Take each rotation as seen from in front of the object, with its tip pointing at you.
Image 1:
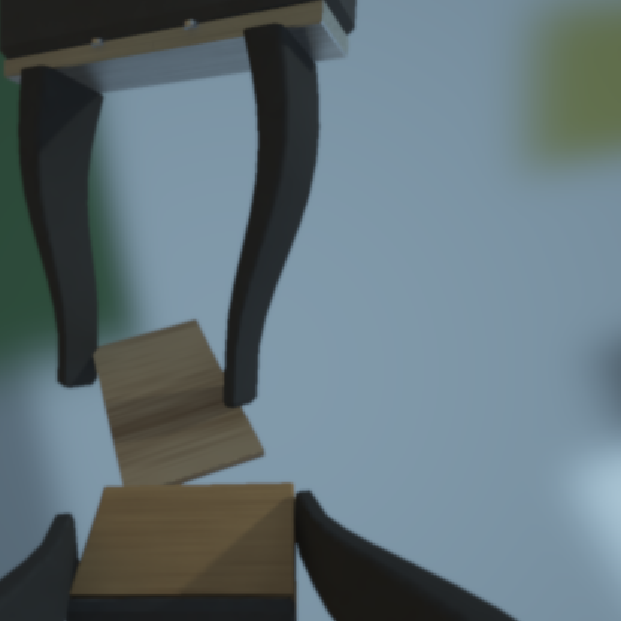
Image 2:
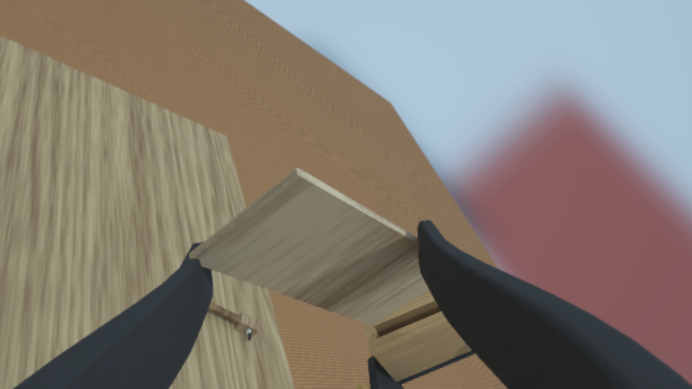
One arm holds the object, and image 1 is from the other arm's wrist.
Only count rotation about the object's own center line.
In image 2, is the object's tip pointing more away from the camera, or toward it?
away
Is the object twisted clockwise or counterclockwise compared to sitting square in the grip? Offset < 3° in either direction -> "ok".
clockwise
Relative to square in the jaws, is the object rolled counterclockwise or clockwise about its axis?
clockwise
